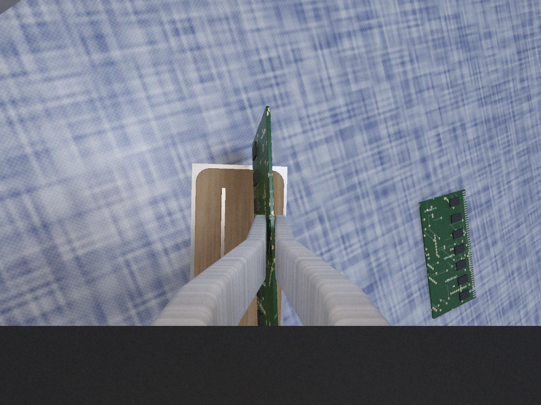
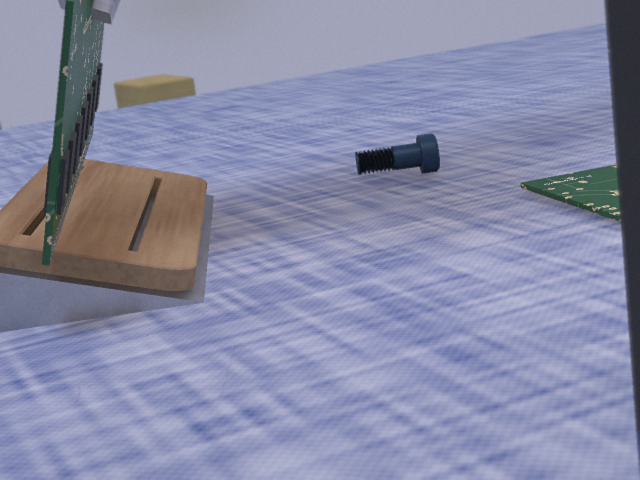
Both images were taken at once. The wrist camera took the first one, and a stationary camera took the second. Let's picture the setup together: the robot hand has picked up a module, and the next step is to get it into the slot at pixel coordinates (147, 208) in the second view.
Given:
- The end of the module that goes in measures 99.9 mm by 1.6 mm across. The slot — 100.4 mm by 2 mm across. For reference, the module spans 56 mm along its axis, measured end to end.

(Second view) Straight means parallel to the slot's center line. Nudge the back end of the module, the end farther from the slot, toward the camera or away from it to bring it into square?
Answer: Away from it
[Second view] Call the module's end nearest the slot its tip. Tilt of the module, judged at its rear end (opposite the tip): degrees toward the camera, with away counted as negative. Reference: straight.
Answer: 7.9°
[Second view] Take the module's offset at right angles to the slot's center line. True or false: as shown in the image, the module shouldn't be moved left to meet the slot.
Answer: True
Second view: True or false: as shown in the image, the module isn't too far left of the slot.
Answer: False
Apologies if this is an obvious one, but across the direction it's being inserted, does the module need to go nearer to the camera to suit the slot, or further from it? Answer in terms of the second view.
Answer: further
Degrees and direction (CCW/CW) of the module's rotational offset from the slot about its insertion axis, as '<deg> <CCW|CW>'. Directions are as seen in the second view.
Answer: 2.3 CCW
